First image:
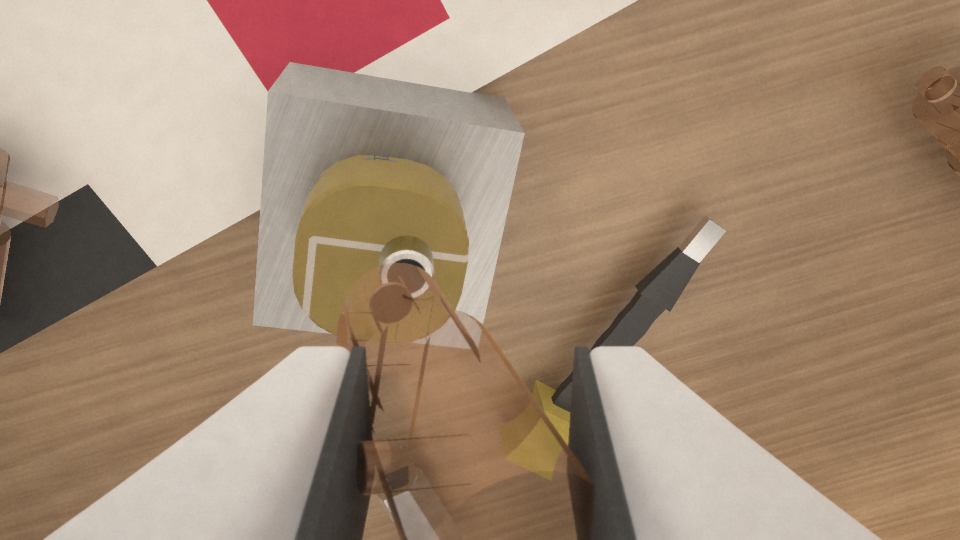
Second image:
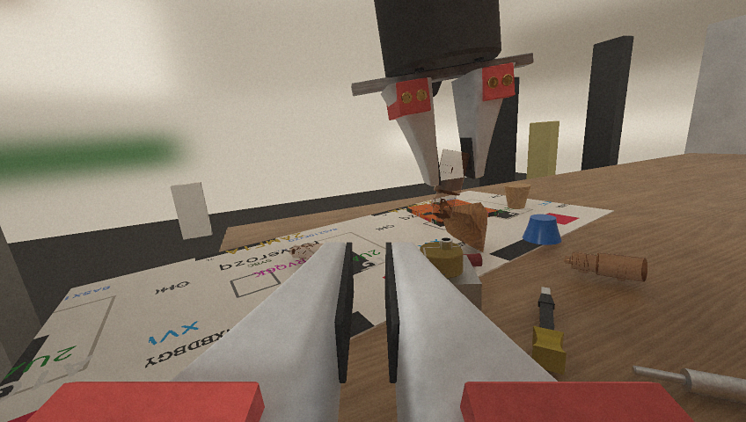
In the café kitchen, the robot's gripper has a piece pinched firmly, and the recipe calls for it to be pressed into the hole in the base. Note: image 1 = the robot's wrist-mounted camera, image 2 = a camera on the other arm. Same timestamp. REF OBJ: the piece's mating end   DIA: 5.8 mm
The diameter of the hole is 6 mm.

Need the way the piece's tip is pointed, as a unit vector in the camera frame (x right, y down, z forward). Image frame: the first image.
[-0.34, -0.43, 0.84]
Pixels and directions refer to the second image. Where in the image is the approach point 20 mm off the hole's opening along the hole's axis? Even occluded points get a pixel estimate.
(445,210)
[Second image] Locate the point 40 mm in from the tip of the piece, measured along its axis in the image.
(453,163)
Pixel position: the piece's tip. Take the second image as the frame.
(439,222)
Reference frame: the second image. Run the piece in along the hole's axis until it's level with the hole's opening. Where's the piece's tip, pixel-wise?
(440,238)
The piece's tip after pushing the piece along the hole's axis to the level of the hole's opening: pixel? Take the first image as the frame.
(386,256)
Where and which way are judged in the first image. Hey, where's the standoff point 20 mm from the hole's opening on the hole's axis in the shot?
(408,345)
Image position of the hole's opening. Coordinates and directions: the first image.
(406,276)
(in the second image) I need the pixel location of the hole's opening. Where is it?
(446,239)
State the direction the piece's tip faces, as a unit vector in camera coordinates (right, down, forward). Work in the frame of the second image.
[-0.17, 0.96, 0.24]
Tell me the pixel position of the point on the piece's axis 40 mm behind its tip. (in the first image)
(484,489)
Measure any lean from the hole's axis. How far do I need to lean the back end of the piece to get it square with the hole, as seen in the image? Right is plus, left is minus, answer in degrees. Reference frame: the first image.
-14°
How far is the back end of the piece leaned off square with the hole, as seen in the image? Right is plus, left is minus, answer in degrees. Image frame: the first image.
14°
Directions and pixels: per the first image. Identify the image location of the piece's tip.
(384,290)
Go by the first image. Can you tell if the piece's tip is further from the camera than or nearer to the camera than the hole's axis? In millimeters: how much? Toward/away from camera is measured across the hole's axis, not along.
nearer, 3.4 mm
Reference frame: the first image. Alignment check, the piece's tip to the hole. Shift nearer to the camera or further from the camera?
further
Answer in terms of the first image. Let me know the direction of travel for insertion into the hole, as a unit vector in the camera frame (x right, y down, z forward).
[-0.10, -0.44, 0.89]
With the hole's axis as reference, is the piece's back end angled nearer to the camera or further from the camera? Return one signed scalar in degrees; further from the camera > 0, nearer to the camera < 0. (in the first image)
0
